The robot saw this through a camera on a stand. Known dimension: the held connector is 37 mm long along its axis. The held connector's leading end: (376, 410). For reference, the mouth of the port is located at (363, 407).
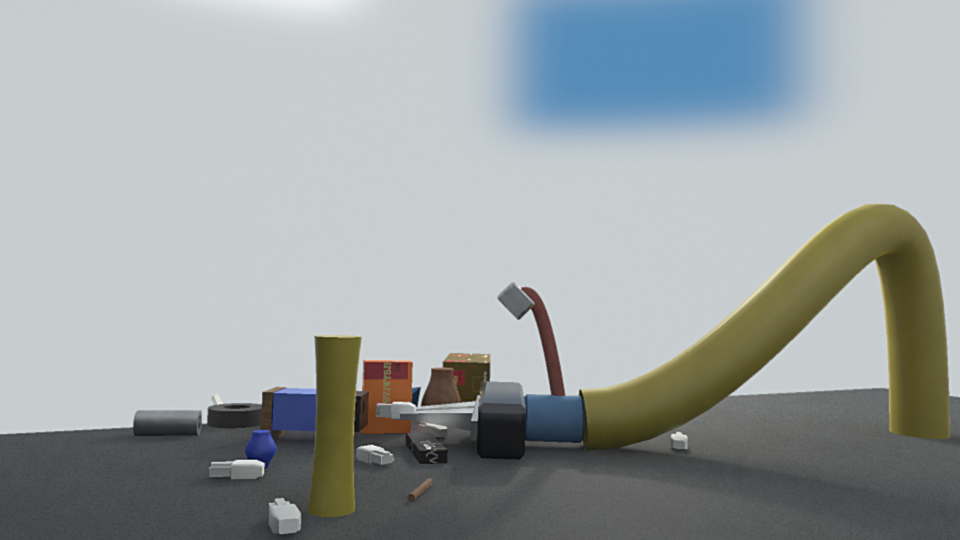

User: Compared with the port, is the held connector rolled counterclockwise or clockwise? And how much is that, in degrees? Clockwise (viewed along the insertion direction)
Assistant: Can't tell exactly from this view: probably between 3.0 degrees clockwise and 35.0 degrees counterclockwise. A closer look or another angle would help.
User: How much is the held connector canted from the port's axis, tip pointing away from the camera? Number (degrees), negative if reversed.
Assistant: 0.0
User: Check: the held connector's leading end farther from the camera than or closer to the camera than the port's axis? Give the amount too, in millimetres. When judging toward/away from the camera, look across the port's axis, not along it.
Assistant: Unclear from this view: somewhere between 0.0 mm and 20.0 mm farther. I'd look again from closer, or from another side.
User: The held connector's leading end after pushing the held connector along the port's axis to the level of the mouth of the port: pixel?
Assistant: (366, 409)
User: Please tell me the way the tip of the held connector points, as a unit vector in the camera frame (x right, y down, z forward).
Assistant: [-1.00, -0.03, 0.04]
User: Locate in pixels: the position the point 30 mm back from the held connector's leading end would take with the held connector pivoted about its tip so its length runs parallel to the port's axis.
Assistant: (407, 411)
